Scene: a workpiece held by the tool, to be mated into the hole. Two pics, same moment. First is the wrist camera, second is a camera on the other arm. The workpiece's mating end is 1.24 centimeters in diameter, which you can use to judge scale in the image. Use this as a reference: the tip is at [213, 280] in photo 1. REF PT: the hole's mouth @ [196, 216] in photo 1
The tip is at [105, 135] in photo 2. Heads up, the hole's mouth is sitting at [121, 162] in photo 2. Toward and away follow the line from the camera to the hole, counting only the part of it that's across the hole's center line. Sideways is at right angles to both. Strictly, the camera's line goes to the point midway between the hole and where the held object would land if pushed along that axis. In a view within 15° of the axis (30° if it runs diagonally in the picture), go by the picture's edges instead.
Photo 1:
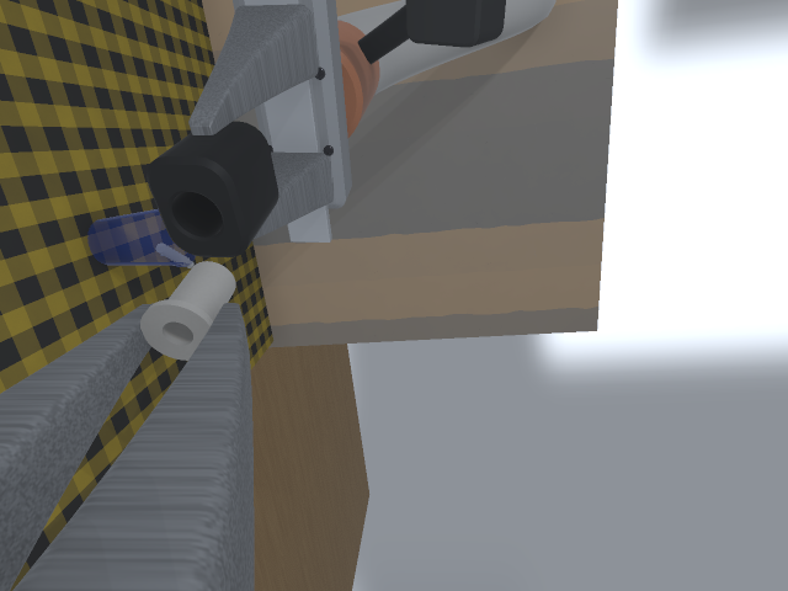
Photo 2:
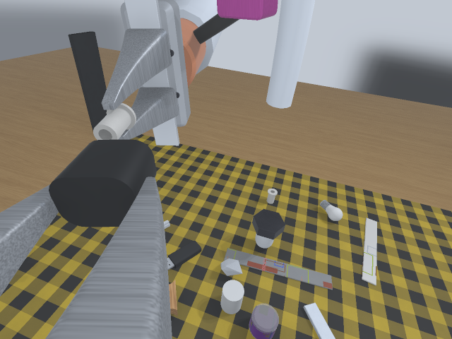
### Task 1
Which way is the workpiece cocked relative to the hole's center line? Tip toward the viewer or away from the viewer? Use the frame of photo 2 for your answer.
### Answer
away
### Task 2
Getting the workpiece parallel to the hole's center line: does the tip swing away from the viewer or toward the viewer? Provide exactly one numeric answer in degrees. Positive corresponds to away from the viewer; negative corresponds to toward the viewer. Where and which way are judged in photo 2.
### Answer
-6
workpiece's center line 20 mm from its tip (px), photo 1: [182, 326]
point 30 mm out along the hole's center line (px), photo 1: [138, 279]
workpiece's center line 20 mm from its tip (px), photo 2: [120, 117]
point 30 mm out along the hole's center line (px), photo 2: [139, 135]
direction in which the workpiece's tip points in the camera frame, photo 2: [-0.06, 0.62, -0.78]
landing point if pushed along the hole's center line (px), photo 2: [93, 148]
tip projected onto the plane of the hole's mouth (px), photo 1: [233, 252]
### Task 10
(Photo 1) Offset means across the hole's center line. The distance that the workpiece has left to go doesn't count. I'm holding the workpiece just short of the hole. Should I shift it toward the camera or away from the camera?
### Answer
I should shift it toward the camera.
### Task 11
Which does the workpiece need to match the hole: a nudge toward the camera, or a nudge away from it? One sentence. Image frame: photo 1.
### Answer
It needs a nudge toward the camera.
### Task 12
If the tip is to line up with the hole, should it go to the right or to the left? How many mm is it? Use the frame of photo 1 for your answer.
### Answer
left, 14 mm
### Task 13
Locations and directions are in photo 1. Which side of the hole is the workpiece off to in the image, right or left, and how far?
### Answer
Right, 14 mm
